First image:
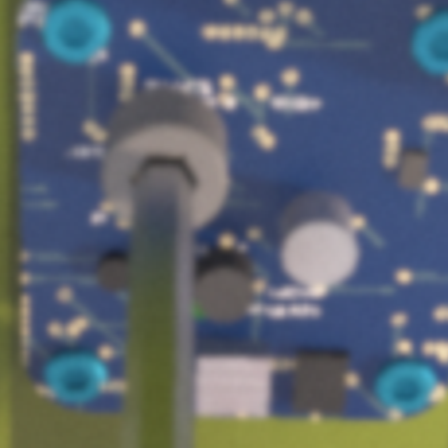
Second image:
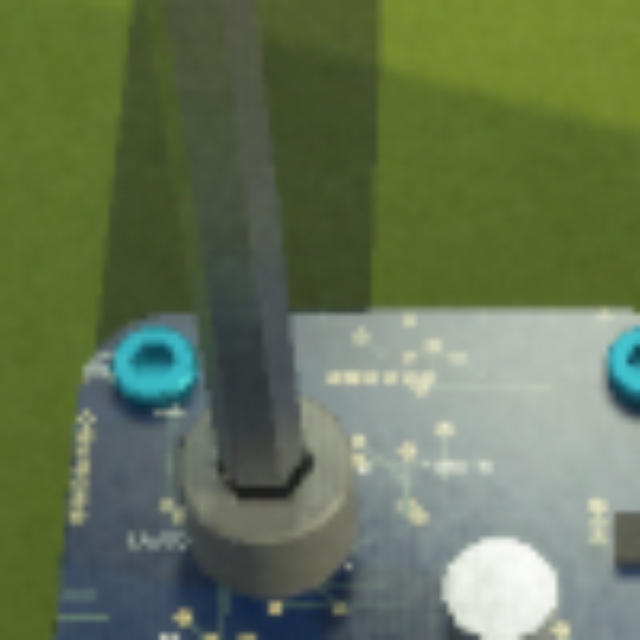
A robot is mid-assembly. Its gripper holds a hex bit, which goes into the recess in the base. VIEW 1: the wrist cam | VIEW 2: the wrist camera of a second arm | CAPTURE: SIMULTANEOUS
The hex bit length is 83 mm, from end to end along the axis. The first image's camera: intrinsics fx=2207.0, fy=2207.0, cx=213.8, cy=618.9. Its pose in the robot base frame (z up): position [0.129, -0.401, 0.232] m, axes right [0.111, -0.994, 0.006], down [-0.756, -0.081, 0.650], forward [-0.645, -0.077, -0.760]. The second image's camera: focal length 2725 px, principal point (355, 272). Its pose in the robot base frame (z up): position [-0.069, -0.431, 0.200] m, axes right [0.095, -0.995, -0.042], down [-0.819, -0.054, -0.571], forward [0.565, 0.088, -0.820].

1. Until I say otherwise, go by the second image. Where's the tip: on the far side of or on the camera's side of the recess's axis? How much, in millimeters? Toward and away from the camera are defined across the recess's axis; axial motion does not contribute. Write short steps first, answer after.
The second image: tip at (261, 456), recess at (264, 462)
The first image: tip at (163, 189), recess at (164, 182)
Let g be the gap along the axis, d the offset away from the second image's camera, and s the offset to the right in the second image
s ≈ -0.2 mm
In the second image it looks 0.4 mm out along the axis: 0.52 g + 0.86 d = 0.4
In the first image it looks 0.7 mm out along the axis: 0.49 g - 0.86 d - 0.13 s = 0.7
Solving: g = 1.1 mm, d = -0.2 mm
Answer: camera's side, 0.2 mm
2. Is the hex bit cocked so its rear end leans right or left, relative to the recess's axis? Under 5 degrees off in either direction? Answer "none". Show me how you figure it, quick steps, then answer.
Tip at (261, 456)
30 mm back along its center line: (224, 187)
If it were straight, that would be at (224, 187)
The difference has a component of 0.0 px right
At about 17.47 px/mm, that's 0.0 / 17.47 = 0.0 mm
Its rear end leans asin(0.0 / 30) = 0° that way
Answer: none
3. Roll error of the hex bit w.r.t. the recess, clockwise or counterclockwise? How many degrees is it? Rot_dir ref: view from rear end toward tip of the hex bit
0 degrees
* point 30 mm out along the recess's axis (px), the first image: (160, 356)
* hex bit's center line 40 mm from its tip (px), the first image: (157, 434)
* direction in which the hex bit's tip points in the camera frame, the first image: [-0.01, -0.65, 0.76]
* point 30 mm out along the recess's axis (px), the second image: (228, 194)
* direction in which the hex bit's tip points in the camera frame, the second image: [0.04, 0.57, 0.82]
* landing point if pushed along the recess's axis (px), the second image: (262, 465)
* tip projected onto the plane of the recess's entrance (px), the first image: (163, 184)
